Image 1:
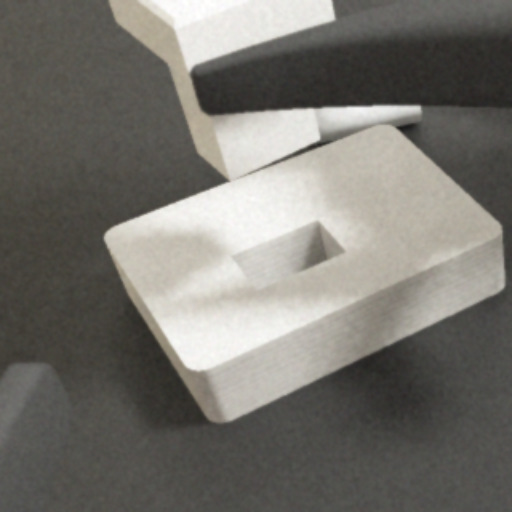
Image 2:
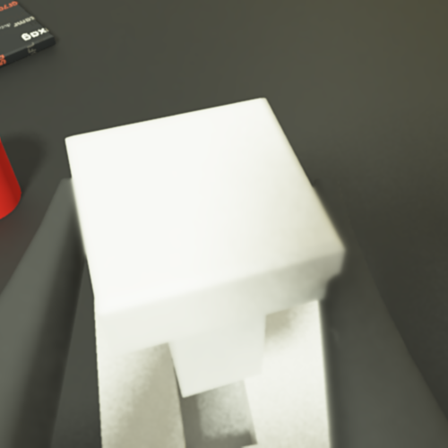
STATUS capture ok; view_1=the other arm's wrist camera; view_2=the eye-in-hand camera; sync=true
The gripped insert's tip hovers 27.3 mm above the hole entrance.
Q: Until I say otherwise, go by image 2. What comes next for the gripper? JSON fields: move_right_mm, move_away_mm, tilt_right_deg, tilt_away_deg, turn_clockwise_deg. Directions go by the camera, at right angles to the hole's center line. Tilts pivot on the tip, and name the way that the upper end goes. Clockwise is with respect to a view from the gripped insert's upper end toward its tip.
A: {"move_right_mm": 0.1, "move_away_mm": -0.1, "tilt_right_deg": 0, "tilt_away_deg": 0, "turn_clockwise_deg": 6}
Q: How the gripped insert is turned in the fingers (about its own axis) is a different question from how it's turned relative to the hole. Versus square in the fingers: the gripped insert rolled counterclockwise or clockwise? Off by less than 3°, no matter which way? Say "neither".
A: counterclockwise
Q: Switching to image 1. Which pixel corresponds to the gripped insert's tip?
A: (259, 145)
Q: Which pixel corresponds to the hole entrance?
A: (288, 253)
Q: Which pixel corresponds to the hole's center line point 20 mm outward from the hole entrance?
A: (267, 176)
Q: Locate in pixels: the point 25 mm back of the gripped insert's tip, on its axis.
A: (225, 24)
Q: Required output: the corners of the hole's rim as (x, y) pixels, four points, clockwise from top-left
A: (230, 255), (317, 219), (346, 251), (257, 290)
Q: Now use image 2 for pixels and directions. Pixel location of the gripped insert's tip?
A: (206, 330)
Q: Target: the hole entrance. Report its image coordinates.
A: (213, 398)
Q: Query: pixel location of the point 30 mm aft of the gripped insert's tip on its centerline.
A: (196, 214)
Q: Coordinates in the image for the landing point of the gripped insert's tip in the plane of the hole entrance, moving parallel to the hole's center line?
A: (212, 398)
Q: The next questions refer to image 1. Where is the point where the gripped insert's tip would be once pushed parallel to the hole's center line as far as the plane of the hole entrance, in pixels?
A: (288, 254)
